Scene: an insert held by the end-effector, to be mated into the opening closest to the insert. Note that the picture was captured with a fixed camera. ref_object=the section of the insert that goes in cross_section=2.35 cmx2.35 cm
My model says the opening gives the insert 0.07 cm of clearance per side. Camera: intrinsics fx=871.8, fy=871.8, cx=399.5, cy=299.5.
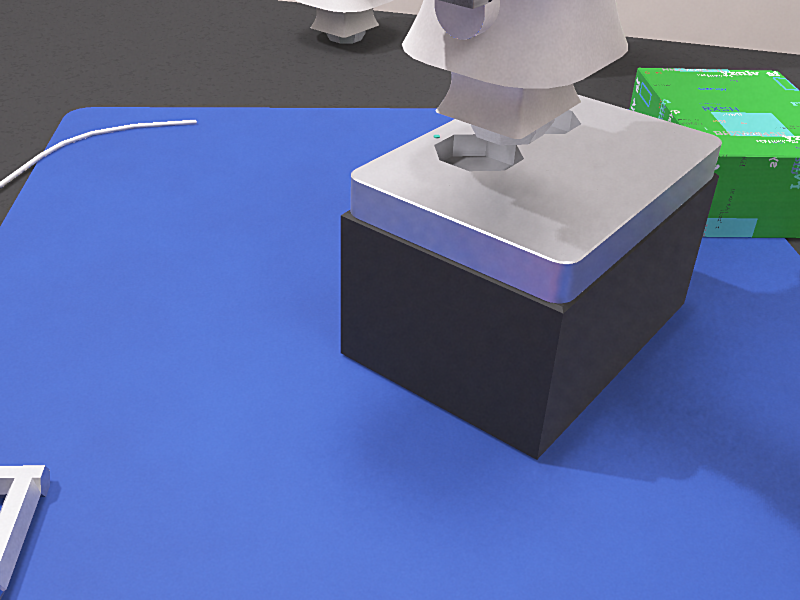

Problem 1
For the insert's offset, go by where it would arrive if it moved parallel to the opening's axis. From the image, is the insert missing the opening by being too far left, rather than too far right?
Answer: No
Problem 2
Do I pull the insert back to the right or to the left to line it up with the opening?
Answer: left
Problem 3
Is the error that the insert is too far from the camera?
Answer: No
